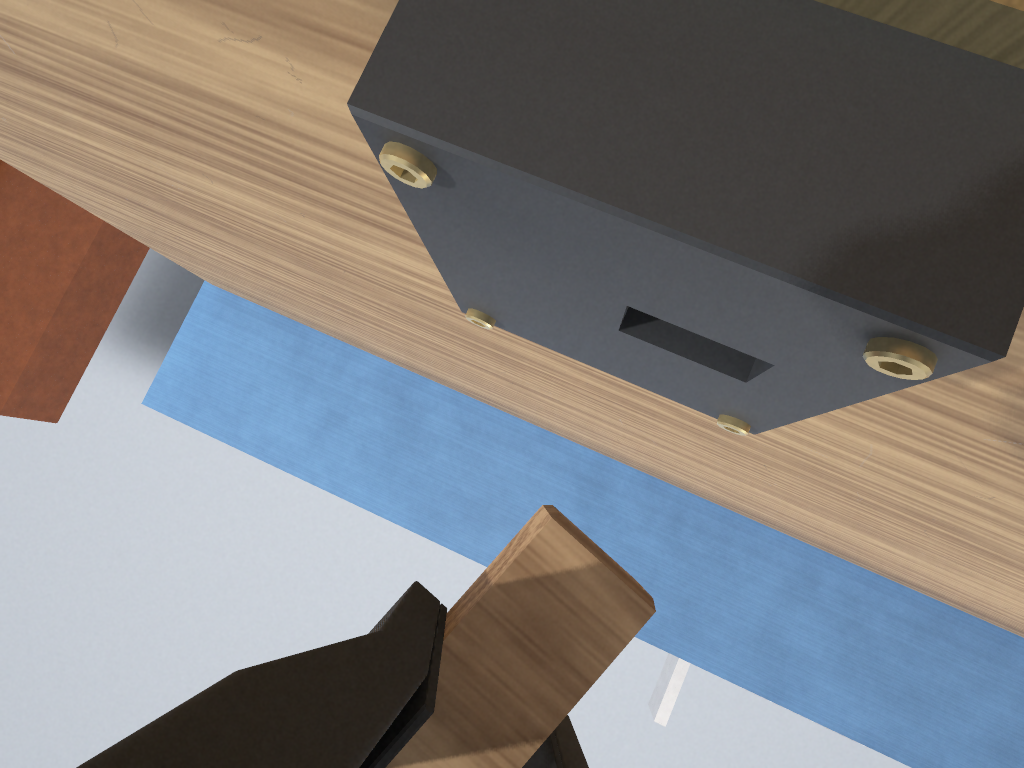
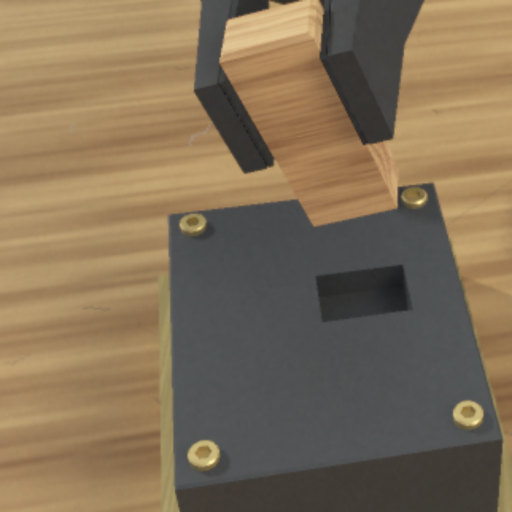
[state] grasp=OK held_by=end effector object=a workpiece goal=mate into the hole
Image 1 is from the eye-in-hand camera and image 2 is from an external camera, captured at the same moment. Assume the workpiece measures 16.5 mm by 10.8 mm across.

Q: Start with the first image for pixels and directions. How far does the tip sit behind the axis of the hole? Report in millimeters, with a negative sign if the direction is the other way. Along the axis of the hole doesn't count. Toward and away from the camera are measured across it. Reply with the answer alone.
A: 2
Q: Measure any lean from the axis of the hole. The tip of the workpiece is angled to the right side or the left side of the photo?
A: It is angled to the right side.
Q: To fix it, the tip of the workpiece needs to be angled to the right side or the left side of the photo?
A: It needs to be angled to the left side.
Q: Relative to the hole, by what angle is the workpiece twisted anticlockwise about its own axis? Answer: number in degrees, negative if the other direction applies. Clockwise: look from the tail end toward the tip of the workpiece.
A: -10
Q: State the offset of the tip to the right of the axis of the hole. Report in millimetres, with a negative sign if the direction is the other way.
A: -1
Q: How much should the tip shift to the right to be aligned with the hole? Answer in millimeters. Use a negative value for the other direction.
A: 1
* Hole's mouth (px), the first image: (689, 346)
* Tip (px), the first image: (600, 549)
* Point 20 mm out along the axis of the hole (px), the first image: (629, 491)
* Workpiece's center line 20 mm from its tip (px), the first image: (493, 671)
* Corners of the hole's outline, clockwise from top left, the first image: (626, 305), (774, 365), (746, 382), (618, 330)
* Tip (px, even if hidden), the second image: (358, 199)
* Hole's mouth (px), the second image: (363, 292)
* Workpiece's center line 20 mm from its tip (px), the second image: (319, 126)
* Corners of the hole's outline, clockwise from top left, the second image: (315, 276), (402, 264), (413, 309), (322, 322)
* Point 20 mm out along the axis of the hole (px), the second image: (360, 223)
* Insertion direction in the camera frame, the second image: [-0.02, 0.76, 0.65]
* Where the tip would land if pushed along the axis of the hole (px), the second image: (362, 298)
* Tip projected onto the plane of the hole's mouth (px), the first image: (684, 347)
